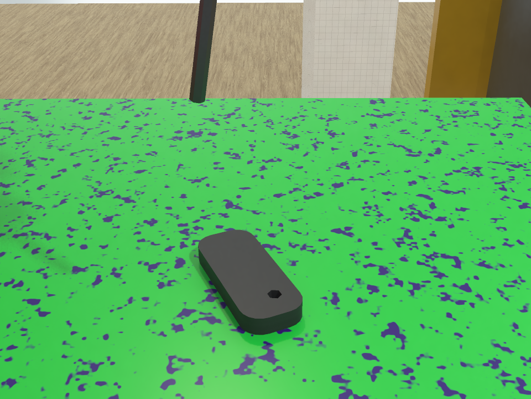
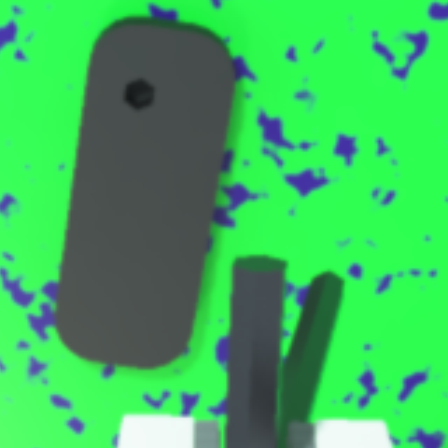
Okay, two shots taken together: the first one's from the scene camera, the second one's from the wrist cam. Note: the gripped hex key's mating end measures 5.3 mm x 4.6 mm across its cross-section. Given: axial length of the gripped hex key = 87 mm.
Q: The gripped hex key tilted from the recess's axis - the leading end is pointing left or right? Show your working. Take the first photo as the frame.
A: Leading end at [196, 101]
30 mm back along its center line: [207, 9]
If it were straight, that would be at [191, 9]
The difference has a component of 16.0 px right
At about 3.22 px/mm, that's 16.0 / 3.22 = 5.0 mm
Its rear end leans asin(5.0 / 30) = 10° that way, so its leading end points left
Answer: left

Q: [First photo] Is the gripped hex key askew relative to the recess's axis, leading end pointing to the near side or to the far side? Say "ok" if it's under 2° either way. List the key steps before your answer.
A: Leading end at [196, 101]
30 mm back along its center line: [207, 9]
If it were straight, that would be at [191, 9]
The difference has a component of 1.3 px to the far side
At about 0.77 px/mm, that's 1.3 / 0.77 = 1.7 mm
Its rear end leans asin(1.7 / 30) = 3° that way, so its leading end points to the near side
Answer: near side

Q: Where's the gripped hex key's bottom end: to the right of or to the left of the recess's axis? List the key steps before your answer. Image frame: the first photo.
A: Leading end at [196, 101], recess at [274, 294]
Gap along the axis ≈ 89.0 mm
Pushed straight in, it lands at [210, 311]
Its miss has a component of 64.8 px left
Scale that way ≈ 2.45 px/mm
Offset = 64.8 / 2.45 = 26.4 mm
Answer: left

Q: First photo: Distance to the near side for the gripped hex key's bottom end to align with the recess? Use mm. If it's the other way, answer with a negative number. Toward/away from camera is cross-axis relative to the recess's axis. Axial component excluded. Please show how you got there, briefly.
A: The first photo: leading end at [196, 101], recess at [274, 294]
The second photo: leading end at [328, 286], recess at [139, 94]
Let g be the gap along the axis, d the offset away from the first photo's camera, and s the offset to the right in the first photo
s ≈ -26.4 mm
In the first photo it looks 63.5 mm out along the axis: 0.79 g + 0.61 d + 0.04 s = 63.5
In the second photo it looks 23.5 mm out along the axis: 0.24 g + 0.88 d - 0.41 s = 23.5
Solving: g = 89.4 mm, d = -10.0 mm
Answer: -10.0
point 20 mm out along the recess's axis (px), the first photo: [274, 254]
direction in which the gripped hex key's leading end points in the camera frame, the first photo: [-0.16, 0.89, 0.43]
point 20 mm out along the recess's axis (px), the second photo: [136, 122]
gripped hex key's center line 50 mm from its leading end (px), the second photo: [286, 426]
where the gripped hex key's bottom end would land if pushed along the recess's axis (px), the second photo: [290, 119]

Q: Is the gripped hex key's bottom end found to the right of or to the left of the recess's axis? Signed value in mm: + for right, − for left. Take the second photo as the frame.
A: 27.8
